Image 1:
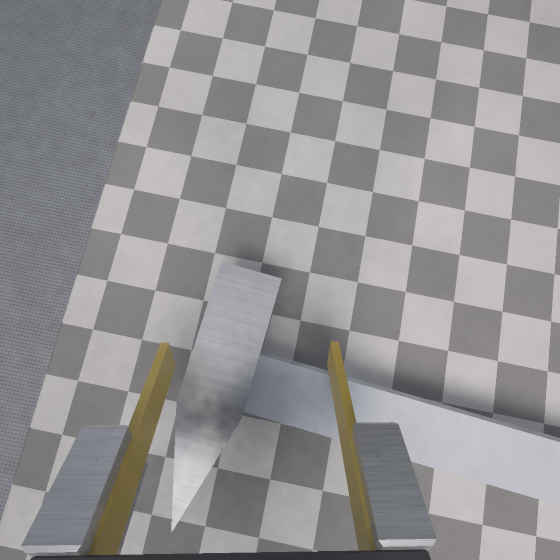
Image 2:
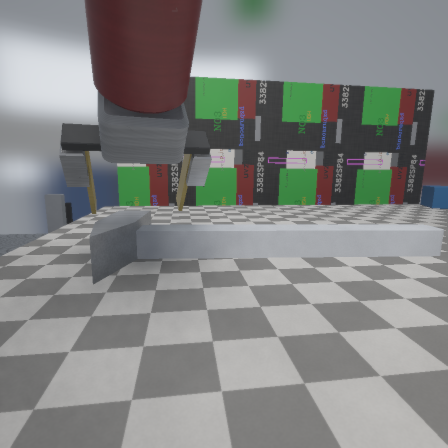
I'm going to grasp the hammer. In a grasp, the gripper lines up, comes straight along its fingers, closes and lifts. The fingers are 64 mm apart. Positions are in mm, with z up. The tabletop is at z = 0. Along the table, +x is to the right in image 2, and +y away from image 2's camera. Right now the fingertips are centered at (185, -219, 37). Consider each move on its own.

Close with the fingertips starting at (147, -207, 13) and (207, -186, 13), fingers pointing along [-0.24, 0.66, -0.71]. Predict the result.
It's held firmly, and lifts cleanly.

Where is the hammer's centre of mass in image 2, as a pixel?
(144, 236)

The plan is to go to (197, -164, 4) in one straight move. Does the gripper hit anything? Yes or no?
Yes
